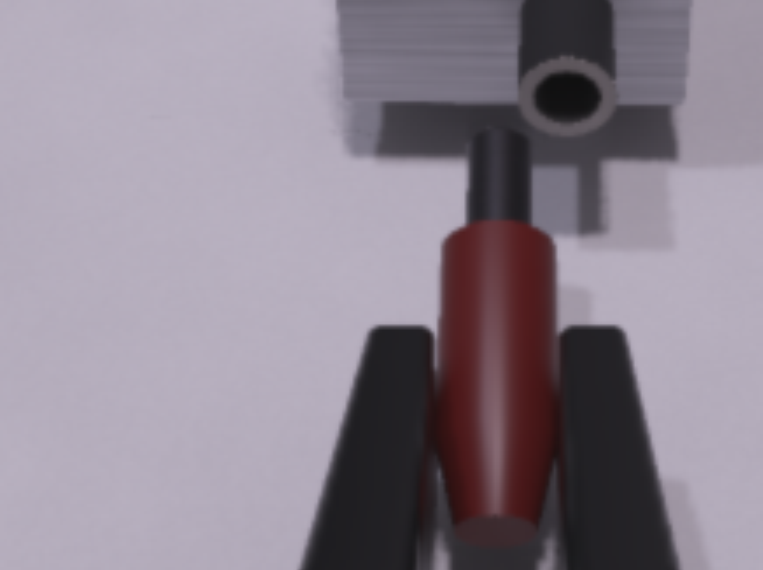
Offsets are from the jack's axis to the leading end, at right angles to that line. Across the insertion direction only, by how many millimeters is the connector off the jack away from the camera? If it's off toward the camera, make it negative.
+1 mm
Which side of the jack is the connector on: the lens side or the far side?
the far side
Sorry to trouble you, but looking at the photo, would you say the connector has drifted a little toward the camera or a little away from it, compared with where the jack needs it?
away
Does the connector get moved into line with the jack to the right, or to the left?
right
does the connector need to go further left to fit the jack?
no
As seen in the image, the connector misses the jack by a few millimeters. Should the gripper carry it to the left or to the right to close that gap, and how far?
To the right, 6 mm
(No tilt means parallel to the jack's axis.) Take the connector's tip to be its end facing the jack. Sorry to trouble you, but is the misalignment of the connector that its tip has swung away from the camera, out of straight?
No
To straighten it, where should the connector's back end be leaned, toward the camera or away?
It should be leaned toward the camera.
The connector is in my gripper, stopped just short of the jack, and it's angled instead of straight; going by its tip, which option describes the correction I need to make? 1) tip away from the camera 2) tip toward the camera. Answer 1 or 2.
1
